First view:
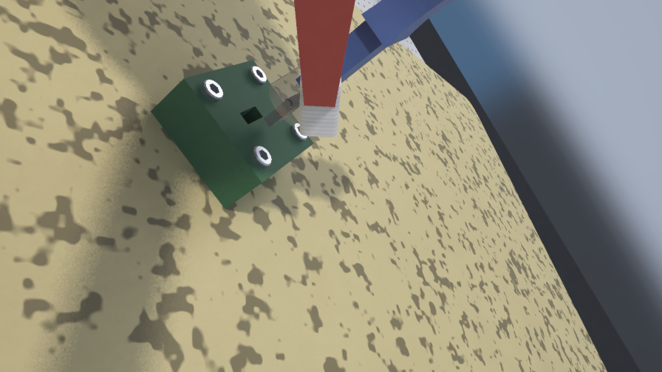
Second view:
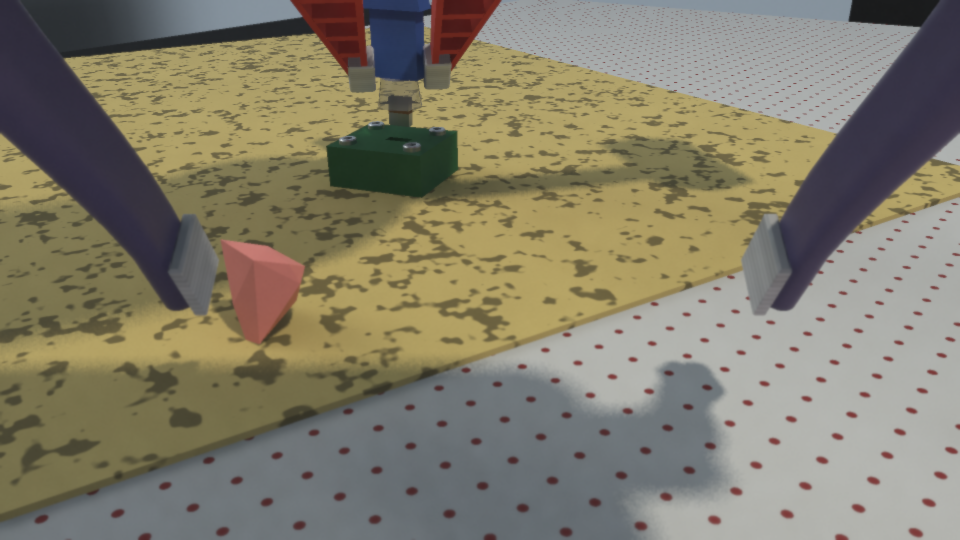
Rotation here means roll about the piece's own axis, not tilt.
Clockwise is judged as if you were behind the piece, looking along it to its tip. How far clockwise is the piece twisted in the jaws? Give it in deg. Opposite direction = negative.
29.5

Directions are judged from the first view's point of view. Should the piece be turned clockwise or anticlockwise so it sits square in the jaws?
anticlockwise

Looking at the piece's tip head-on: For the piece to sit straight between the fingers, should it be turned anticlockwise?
no
